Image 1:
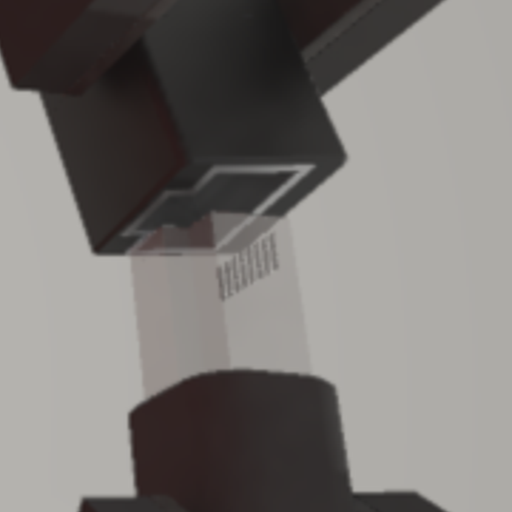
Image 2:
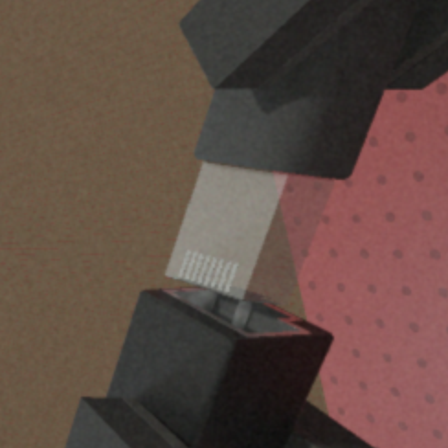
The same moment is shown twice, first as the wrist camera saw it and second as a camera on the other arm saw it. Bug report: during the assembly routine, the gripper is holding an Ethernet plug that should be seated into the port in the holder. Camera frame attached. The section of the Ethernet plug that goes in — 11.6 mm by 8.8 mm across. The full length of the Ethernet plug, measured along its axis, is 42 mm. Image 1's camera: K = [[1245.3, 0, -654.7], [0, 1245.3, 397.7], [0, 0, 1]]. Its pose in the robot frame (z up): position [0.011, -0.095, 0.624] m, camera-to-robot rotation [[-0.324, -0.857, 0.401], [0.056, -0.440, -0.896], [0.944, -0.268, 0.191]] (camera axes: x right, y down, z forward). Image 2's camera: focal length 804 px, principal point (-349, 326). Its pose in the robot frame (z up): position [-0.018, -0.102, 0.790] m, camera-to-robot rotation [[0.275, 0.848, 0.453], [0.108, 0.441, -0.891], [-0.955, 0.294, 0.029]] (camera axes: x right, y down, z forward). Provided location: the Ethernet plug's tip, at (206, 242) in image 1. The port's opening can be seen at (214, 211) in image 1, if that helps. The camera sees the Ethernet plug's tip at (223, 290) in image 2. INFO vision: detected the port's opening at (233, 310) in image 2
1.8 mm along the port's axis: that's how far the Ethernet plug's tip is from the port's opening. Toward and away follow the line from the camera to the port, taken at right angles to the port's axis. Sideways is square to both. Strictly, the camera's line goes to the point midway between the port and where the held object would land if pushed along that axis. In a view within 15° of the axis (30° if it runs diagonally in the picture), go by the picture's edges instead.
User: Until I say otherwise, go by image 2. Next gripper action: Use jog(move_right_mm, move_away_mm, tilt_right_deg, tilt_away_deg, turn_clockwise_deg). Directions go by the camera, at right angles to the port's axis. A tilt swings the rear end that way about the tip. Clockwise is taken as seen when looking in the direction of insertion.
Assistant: jog(1.7, -1.4, 1, -10, 0)
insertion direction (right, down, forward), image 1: [-0.02, -0.90, 0.44]
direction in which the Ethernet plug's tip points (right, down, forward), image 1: [0.11, -0.94, 0.32]
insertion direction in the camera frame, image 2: [-0.03, 0.90, 0.44]
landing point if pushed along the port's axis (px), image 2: (218, 303)
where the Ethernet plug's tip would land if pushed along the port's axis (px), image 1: (200, 225)
